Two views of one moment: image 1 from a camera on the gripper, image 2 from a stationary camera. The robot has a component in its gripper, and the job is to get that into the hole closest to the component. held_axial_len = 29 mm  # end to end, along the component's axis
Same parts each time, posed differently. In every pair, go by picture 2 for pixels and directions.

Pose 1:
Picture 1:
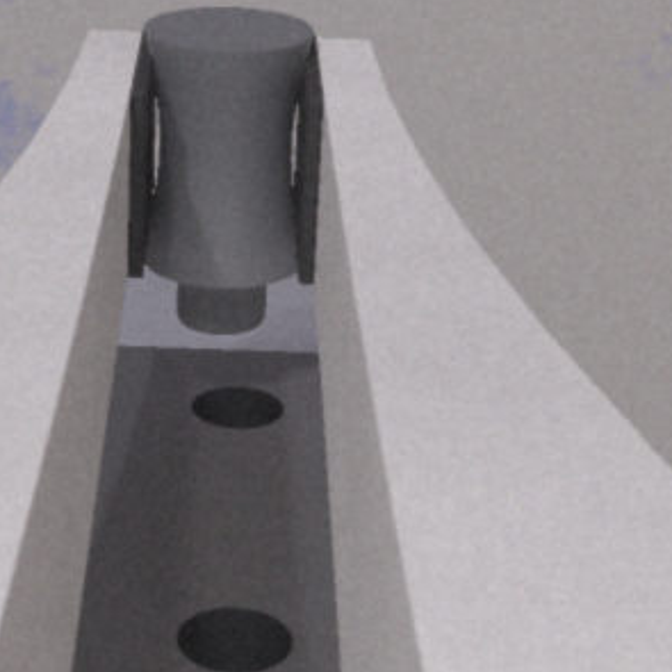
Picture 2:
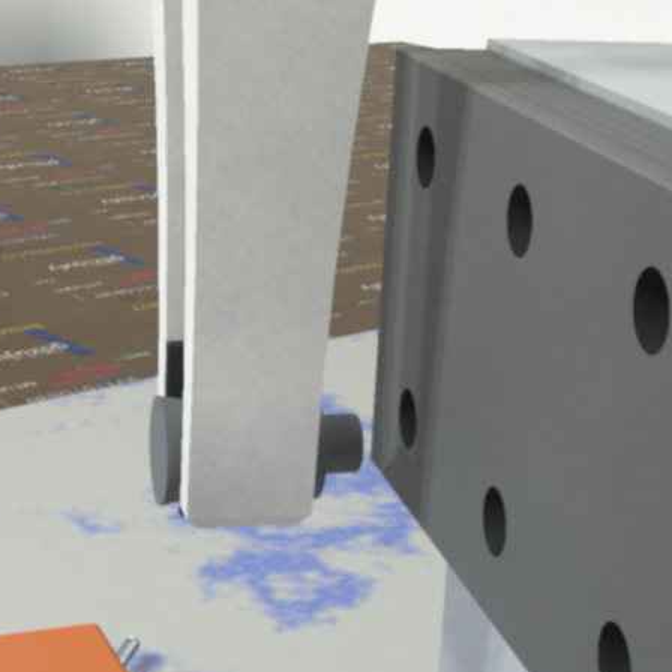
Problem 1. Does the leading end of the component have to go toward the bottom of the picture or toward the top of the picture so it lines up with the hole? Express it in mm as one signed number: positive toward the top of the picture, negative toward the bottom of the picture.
3.2
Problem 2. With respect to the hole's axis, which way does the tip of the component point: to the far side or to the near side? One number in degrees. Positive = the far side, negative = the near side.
0.4

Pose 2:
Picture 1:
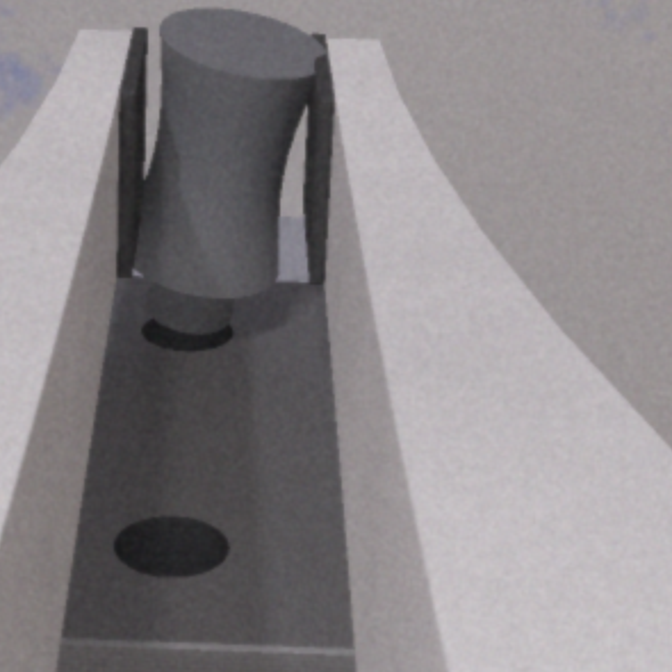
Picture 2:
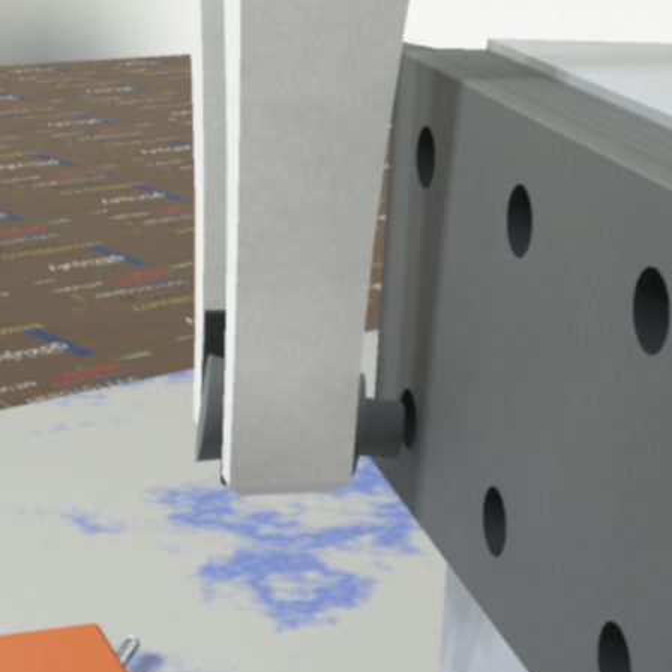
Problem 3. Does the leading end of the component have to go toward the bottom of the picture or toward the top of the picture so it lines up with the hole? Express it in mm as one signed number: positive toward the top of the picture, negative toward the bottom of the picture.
1.7
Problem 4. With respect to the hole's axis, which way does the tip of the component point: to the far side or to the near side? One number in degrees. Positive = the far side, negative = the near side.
-6.4

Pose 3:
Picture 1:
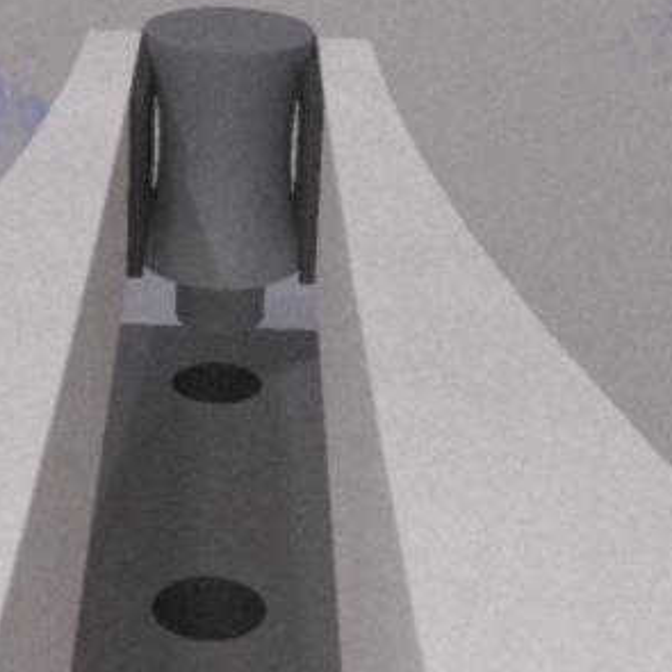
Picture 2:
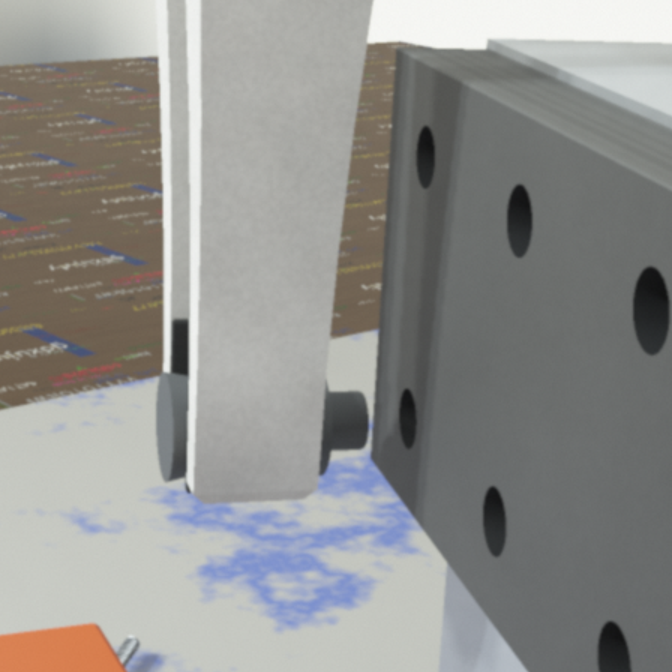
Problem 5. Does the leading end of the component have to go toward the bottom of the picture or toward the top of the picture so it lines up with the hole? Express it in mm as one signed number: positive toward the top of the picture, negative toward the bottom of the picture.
0.0
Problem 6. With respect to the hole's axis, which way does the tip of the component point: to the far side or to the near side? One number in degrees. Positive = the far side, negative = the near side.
0.0

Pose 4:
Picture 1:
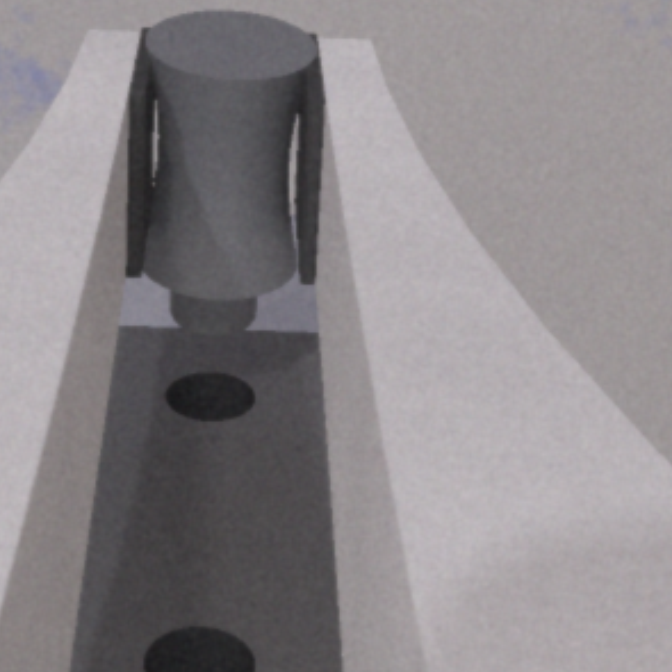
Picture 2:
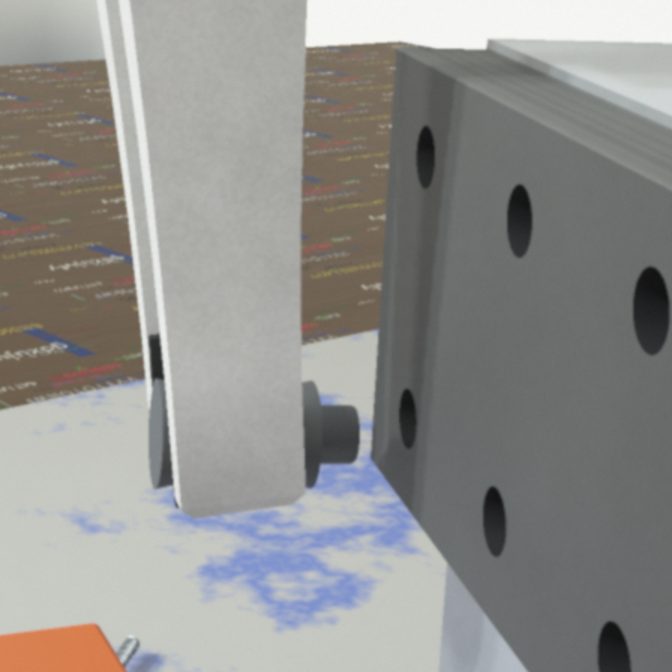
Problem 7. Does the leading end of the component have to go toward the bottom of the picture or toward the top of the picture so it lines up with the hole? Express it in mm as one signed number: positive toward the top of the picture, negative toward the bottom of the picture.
2.0
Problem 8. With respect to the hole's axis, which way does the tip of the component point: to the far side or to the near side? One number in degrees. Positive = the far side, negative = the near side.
-1.0
